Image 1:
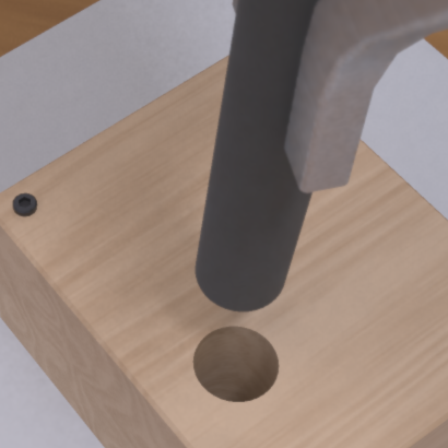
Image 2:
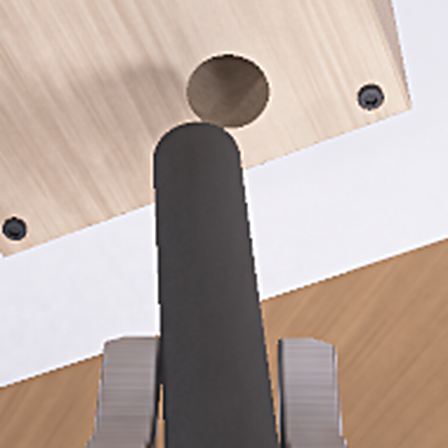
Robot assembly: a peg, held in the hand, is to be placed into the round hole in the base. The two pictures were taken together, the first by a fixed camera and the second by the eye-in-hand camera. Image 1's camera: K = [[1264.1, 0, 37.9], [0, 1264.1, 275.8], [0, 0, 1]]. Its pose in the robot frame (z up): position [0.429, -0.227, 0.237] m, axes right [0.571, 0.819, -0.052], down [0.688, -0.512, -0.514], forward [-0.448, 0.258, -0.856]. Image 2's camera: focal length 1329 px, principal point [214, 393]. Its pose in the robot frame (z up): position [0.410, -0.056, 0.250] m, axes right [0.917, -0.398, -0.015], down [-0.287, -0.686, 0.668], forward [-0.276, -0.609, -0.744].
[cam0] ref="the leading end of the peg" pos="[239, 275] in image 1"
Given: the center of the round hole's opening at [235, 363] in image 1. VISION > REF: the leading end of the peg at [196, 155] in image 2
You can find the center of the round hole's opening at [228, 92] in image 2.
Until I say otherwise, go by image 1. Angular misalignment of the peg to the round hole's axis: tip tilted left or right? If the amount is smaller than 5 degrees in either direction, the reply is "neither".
neither
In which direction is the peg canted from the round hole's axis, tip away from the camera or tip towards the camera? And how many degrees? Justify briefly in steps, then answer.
If it were straight, the peg would be seen about 31° from end-on
It's seen about 28° from end-on
Its rear end leans 31 - 28 = 3° towards the camera, so its tip points away from the camera
=> away, 3 degrees
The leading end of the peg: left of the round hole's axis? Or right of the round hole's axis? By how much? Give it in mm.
left, 1.7 mm
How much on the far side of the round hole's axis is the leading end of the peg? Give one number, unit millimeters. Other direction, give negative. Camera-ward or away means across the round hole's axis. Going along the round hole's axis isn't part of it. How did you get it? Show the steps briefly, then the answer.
Image 1: tip at [239, 275], round hole at [235, 363]
Image 2: tip at [196, 155], round hole at [228, 92]
Let g be the gap along the axis, d the offset away from image 1's camera, and s the offset to the right in image 1
s ≈ -1.7 mm
In image 1 it looks 13.0 mm out along the axis: 0.46 g + 0.89 d + 0.01 s = 13.0
In image 2 it looks 9.4 mm out along the axis: 0.49 g - 0.36 d - 0.8 s = 9.4
Solving: g = 19.7 mm, d = 4.5 mm
=> 4.5
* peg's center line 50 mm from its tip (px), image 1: [285, 76]
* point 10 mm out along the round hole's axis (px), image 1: [241, 334]
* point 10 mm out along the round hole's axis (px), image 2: [227, 124]
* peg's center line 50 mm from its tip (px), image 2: [214, 367]
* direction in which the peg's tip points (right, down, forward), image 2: [-0.06, -0.67, 0.74]
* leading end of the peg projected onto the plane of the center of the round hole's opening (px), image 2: [199, 91]
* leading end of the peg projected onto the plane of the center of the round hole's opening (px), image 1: [229, 338]
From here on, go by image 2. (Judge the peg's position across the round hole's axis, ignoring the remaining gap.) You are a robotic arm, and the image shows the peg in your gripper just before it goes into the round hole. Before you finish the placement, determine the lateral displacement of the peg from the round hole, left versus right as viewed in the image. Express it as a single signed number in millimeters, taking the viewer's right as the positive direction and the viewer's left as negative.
-4.7 mm
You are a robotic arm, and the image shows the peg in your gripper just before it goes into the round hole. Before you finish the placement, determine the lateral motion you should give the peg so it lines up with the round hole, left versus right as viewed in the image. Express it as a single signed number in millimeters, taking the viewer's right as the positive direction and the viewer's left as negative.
+4.7 mm
